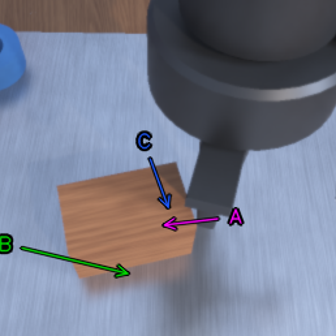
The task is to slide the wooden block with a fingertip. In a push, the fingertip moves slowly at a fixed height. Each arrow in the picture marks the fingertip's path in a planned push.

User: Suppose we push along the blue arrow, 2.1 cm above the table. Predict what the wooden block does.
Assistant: It slides, and turns clockwise by about 35° (seen from above).
